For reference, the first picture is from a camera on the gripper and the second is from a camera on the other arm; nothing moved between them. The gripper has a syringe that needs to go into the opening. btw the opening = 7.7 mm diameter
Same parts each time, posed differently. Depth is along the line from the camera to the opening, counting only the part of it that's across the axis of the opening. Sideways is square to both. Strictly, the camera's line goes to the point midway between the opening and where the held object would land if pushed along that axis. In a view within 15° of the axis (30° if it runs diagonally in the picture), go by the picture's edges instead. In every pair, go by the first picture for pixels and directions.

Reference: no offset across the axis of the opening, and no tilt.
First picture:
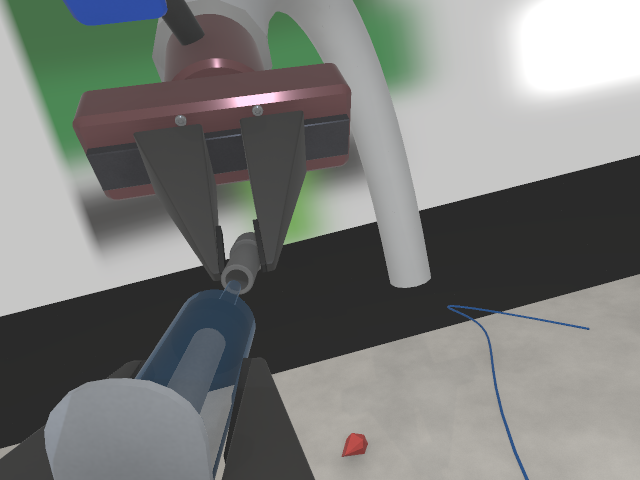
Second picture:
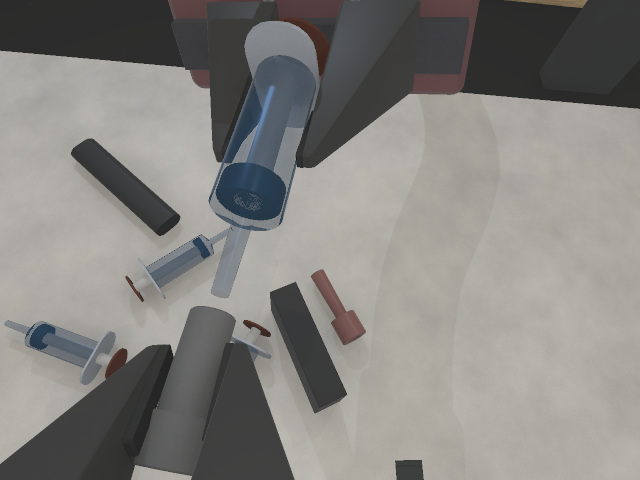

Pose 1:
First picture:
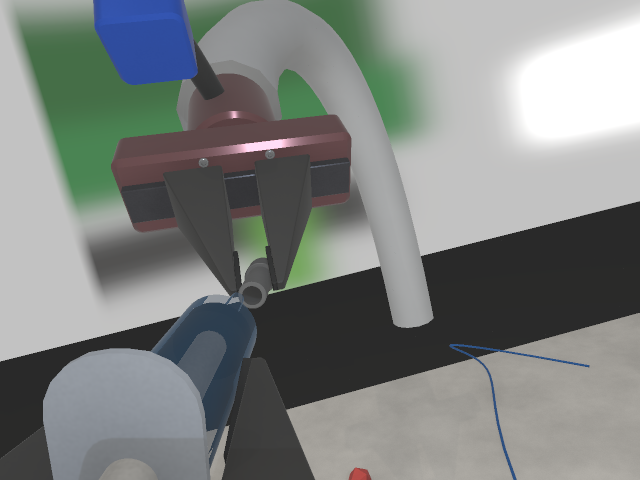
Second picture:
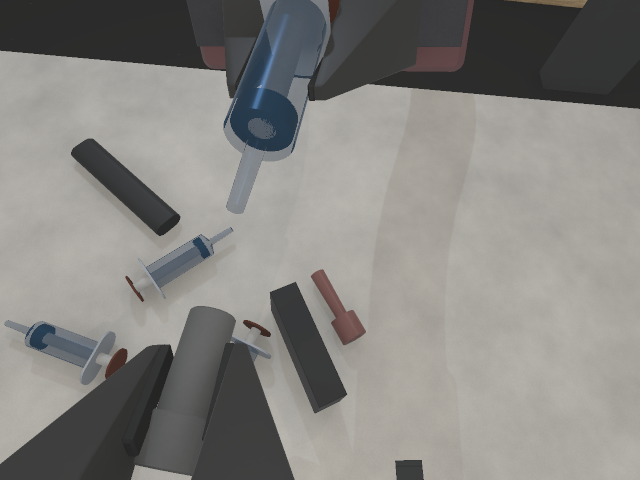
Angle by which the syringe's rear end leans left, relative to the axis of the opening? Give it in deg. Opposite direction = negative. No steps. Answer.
0
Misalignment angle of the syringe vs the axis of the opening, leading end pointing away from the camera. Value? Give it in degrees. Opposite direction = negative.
0
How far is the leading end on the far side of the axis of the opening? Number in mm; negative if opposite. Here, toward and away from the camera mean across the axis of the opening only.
-6.4
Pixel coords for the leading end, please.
(237, 299)
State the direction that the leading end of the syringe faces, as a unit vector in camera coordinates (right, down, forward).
[0.01, -0.21, 0.98]

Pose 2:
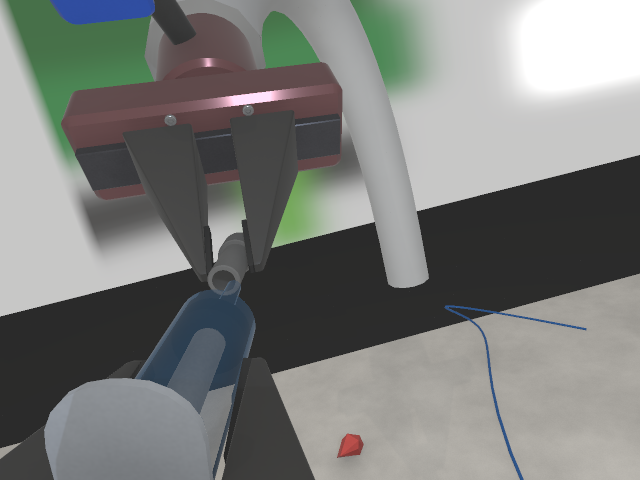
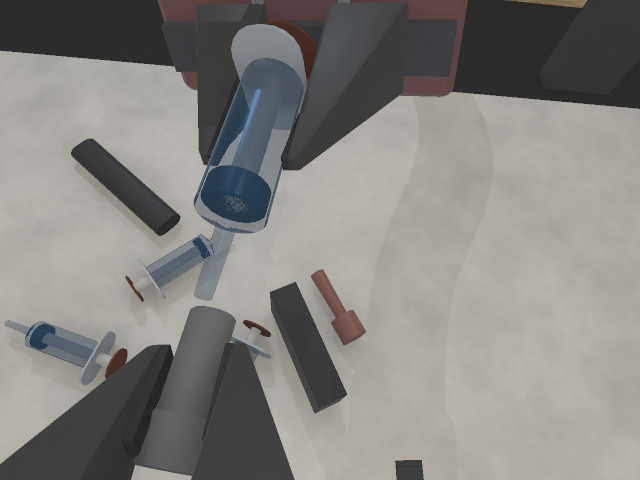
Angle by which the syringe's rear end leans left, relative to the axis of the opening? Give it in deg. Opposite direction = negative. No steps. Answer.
0
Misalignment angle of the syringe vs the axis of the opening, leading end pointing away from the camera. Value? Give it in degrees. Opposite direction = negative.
0
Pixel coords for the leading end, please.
(234, 286)
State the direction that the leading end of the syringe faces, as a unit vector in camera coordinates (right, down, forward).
[-0.01, -0.31, 0.95]

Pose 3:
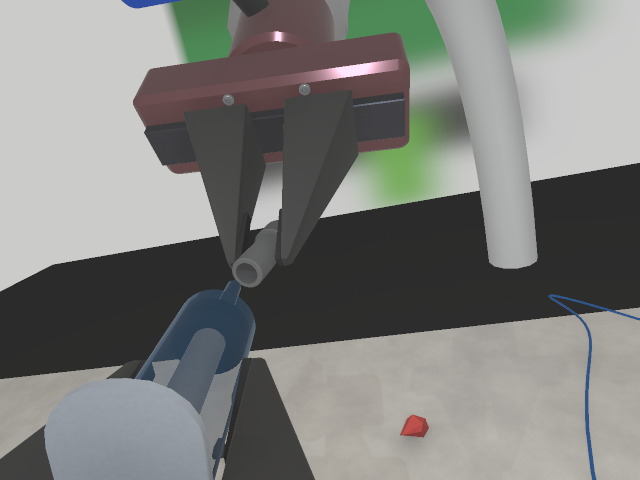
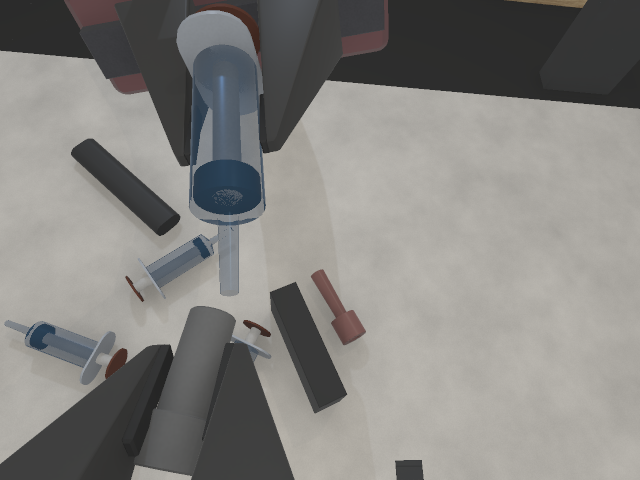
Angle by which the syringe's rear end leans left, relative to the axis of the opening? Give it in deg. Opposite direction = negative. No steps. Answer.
-8
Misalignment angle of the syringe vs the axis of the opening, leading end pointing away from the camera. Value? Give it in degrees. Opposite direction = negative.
14
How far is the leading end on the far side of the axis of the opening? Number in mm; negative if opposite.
2.3
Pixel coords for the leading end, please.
(234, 286)
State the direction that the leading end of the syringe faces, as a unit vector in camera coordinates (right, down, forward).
[-0.01, -0.31, 0.95]

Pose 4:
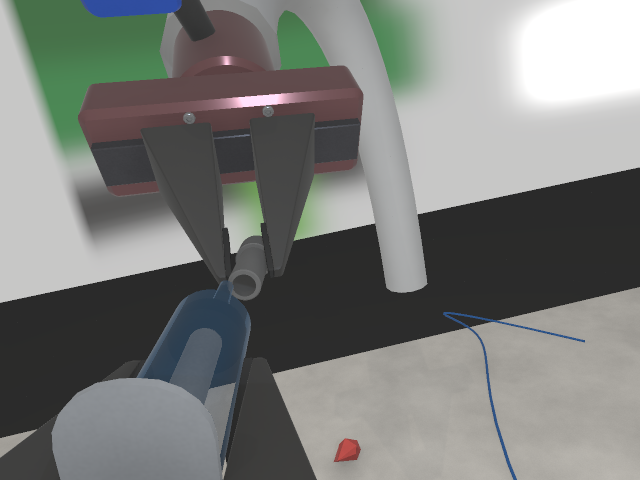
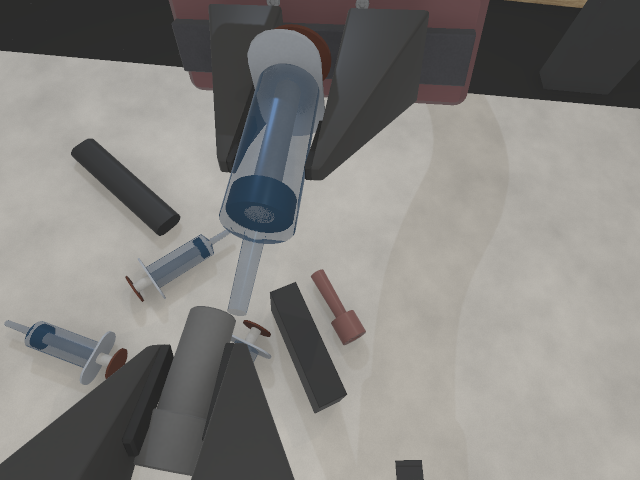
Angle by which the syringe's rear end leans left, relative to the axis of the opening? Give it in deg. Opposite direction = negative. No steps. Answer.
-2
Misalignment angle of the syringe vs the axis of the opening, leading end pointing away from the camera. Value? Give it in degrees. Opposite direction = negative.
1
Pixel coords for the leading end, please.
(226, 286)
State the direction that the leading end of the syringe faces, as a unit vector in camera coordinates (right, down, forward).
[-0.05, -0.30, 0.95]

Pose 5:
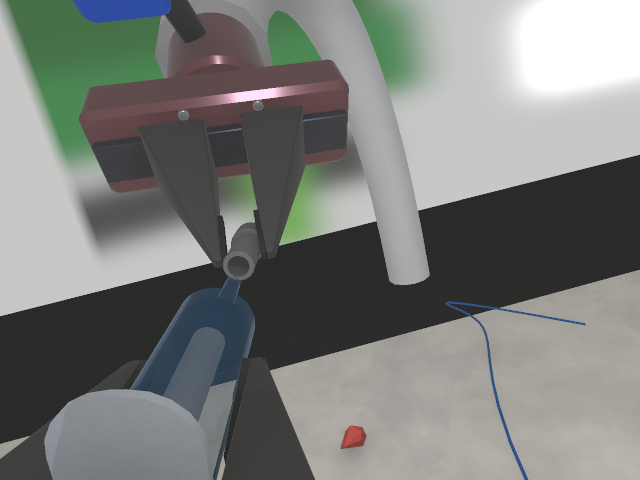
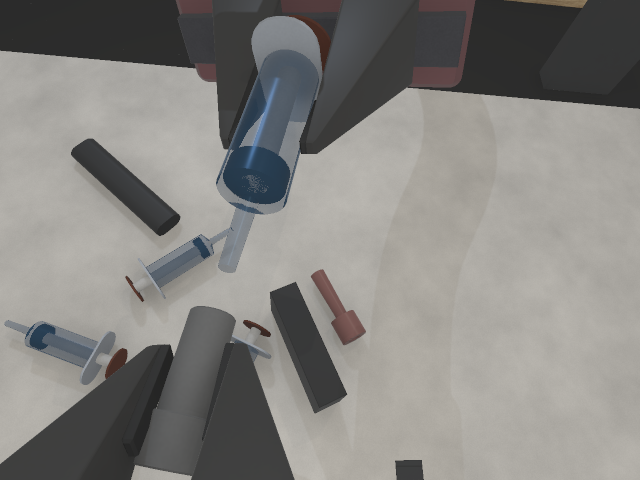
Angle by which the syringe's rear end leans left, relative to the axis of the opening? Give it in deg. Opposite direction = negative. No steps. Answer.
-1
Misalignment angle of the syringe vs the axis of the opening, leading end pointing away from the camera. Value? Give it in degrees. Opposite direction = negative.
-2
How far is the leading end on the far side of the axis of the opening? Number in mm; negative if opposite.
0.2
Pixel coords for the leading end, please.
(233, 282)
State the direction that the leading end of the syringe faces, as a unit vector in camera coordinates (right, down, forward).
[-0.01, -0.34, 0.94]
